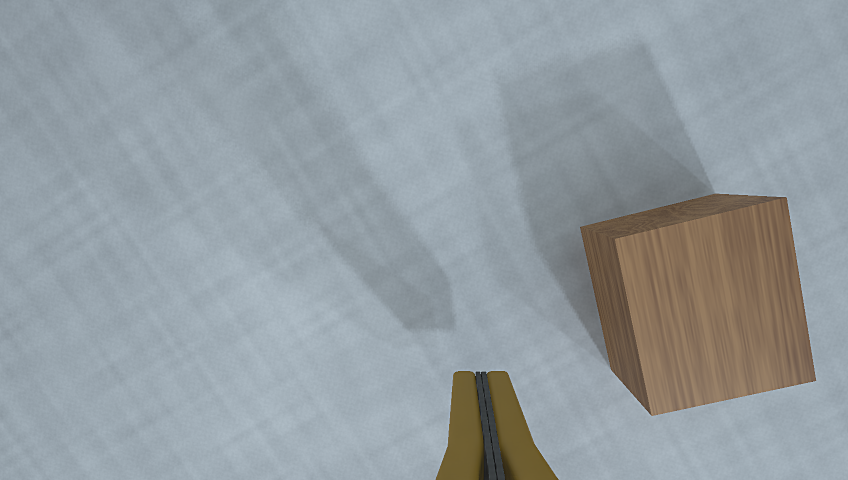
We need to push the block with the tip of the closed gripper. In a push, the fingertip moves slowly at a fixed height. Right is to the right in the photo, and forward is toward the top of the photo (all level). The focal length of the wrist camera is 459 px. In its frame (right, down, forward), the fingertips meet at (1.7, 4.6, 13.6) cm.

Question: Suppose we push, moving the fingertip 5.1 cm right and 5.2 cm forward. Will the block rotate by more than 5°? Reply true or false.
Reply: true

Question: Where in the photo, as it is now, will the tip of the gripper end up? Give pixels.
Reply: (668, 221)

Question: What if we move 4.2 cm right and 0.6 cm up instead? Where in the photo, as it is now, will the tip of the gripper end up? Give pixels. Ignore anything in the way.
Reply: (634, 407)

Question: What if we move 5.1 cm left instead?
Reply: (311, 391)

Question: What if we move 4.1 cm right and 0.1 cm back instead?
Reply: (621, 398)
